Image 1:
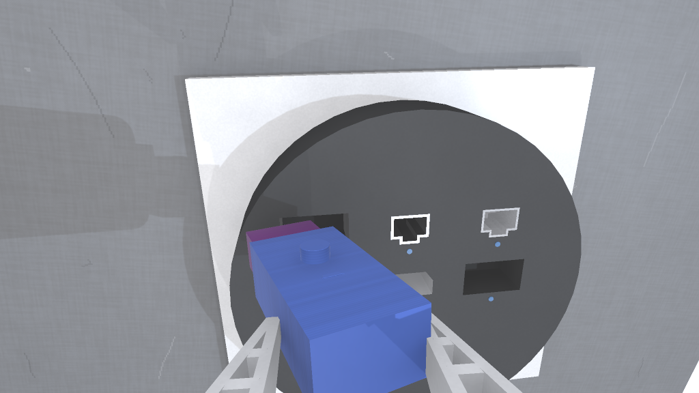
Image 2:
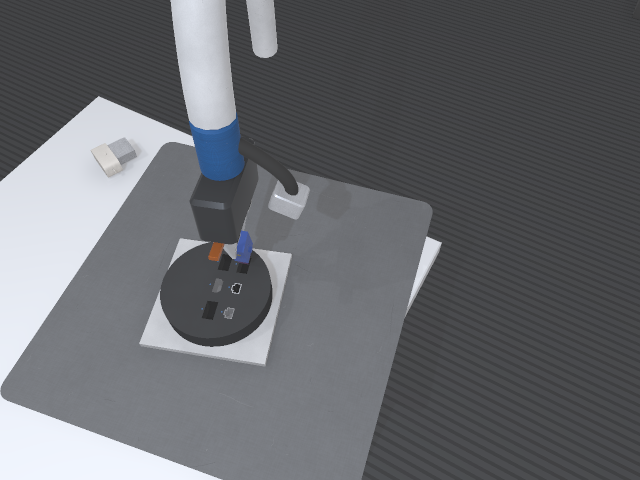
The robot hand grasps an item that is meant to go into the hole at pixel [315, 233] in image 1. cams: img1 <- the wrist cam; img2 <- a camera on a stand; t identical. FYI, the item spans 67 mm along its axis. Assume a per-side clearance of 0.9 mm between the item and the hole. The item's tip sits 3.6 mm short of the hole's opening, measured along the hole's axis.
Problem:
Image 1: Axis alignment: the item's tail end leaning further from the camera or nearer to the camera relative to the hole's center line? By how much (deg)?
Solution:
5° nearer
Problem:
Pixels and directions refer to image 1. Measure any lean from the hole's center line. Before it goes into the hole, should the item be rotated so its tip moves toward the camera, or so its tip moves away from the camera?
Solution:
It should be rotated so its tip moves toward the camera.
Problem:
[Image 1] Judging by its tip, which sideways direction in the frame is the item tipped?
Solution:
Left
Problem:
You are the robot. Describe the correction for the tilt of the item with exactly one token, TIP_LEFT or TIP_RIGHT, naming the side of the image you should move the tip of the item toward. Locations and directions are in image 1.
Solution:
TIP_RIGHT
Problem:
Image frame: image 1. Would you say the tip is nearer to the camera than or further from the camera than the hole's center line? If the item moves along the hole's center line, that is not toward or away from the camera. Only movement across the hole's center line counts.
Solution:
further
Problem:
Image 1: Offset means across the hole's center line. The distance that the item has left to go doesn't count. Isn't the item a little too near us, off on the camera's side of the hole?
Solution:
No
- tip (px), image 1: [279, 242]
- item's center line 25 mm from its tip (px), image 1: [304, 271]
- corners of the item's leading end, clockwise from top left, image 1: [246, 231], [308, 220], [310, 251], [250, 264]
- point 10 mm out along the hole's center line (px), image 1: [316, 247]
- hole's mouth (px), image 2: [243, 265]
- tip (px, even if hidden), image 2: [245, 255]
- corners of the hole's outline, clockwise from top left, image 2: [240, 256], [251, 258], [246, 273], [236, 272]
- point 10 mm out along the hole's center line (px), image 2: [242, 260]
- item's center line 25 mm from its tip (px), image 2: [243, 250]
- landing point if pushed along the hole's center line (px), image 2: [246, 257]
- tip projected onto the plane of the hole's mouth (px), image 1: [280, 237]
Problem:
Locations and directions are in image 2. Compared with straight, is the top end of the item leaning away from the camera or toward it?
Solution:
Toward
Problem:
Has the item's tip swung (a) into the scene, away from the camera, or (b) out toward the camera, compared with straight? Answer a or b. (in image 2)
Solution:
a
